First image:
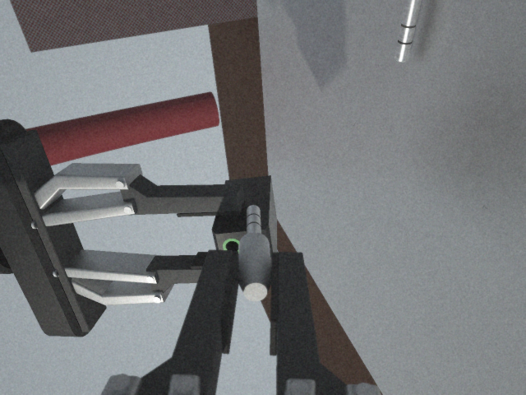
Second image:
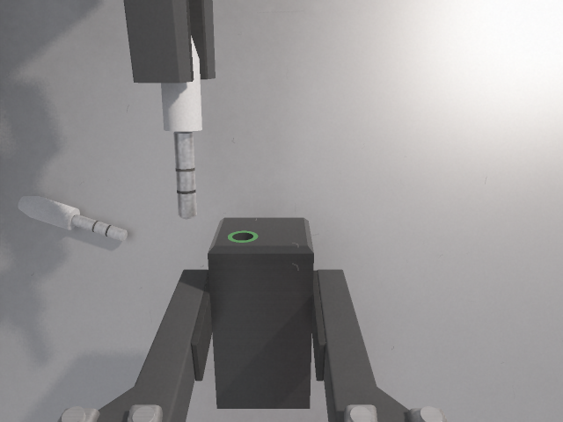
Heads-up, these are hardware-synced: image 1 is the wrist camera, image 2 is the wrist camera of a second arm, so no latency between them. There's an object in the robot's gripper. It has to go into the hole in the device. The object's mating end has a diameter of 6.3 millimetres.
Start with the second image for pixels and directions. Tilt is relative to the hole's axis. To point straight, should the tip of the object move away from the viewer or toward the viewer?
away
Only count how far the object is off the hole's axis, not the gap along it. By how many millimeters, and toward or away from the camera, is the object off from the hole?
17 mm away from the camera.
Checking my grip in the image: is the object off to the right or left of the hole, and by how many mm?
Left, 18 mm
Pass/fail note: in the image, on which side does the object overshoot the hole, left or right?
Left
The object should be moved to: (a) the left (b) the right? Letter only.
b
